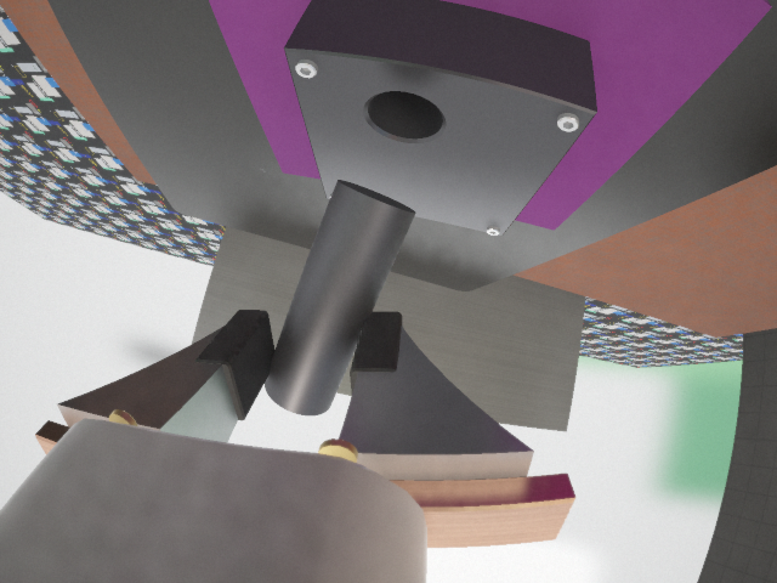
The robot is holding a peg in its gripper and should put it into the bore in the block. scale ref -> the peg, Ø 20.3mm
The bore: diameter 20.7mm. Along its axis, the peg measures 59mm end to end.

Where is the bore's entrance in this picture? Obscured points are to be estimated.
(404, 119)
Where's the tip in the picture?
(377, 195)
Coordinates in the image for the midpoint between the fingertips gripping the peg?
(318, 338)
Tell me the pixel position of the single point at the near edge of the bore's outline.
(410, 95)
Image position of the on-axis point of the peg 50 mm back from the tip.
(307, 366)
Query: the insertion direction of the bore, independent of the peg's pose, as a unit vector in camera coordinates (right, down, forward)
[0.21, -0.95, 0.24]
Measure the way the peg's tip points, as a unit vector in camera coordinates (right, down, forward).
[0.39, -0.88, -0.27]
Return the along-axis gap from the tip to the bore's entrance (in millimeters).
24.9 mm
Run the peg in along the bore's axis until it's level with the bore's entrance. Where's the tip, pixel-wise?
(398, 115)
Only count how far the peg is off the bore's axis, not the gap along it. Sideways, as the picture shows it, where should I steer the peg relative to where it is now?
Further right
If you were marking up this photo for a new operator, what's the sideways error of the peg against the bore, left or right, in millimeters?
Left, 1.8 mm
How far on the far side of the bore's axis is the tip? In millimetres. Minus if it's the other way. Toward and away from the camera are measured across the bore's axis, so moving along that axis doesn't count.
-1.0
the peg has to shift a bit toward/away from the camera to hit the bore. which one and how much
away, 1.0 mm
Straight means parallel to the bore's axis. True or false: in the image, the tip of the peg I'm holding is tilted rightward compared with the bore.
True
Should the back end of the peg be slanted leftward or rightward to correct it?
It should be slanted rightward.
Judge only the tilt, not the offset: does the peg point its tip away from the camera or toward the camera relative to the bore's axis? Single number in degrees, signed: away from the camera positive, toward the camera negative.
-30
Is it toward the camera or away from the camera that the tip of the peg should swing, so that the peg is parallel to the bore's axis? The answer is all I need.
away
